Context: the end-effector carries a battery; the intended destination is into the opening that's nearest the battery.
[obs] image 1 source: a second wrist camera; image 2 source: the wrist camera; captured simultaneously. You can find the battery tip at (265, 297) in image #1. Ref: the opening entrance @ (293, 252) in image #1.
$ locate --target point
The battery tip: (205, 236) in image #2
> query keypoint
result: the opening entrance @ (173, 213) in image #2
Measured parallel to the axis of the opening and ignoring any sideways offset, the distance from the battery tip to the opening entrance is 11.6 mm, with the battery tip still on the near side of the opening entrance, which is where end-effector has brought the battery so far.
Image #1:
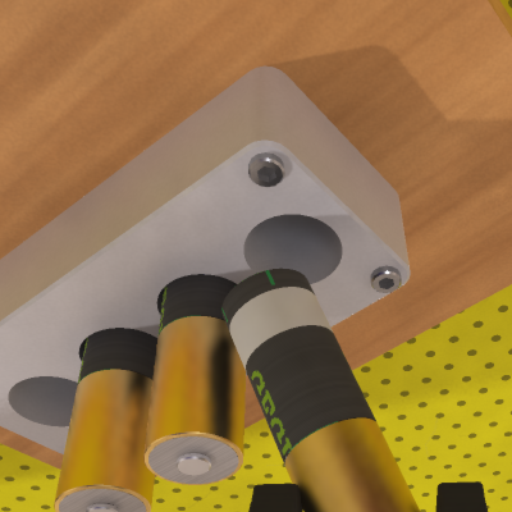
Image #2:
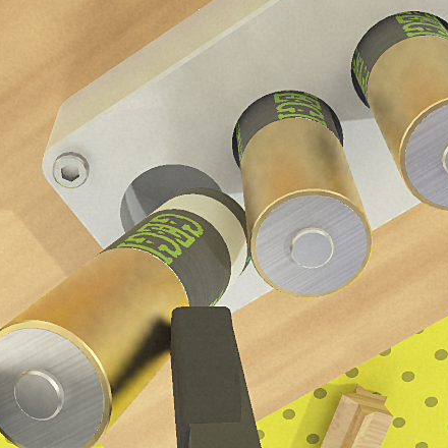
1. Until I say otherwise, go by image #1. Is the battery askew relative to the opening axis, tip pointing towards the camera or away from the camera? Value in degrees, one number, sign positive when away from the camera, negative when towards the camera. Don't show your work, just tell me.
-7
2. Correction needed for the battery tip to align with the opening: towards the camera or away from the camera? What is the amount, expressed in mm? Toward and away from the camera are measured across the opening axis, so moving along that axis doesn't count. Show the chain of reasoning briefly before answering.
Image #1: tip at (265, 297), opening at (293, 252)
Image #2: tip at (205, 236), opening at (173, 213)
Let g be the gap along the axis, d the offset away from image #1's camera, and s the offset to the right in image #1
s ≈ -5.7 mm
In image #1 it looks 9.2 mm out along the axis: 0.68 g + 0.74 d + 0.02 s = 9.2
In image #2 it looks 3.9 mm out along the axis: 0.44 g - 0.89 d - 0.08 s = 3.9
Solving: g = 11.6 mm, d = 1.9 mm
Final answer: 1.9 mm towards
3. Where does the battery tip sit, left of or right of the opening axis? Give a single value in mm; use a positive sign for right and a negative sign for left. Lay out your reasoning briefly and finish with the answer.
Tip at (265, 297), opening at (293, 252)
Gap along the axis ≈ 11.6 mm
Pushed straight in, it lands at (266, 258)
Its miss has a component of 27.4 px left
Scale that way ≈ 4.84 px/mm
Offset = 27.4 / 4.84 = 5.7 mm
Final answer: -5.7
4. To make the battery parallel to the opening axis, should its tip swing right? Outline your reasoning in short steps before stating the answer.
Tip at (265, 297)
30 mm back along its center line: (321, 420)
If it were straight, that would be at (264, 419)
The difference has a component of 56.8 px right
At about 5.59 px/mm, that's 56.8 / 5.59 = 10.2 mm
Its back end leans asin(10.2 / 30) = 20° that way, so its tip points left
Final answer: Yes
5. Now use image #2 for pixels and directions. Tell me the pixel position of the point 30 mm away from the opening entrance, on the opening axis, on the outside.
(171, 295)
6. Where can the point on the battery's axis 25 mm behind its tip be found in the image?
(156, 282)
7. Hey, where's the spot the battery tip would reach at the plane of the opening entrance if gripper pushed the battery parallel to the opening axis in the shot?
(204, 207)
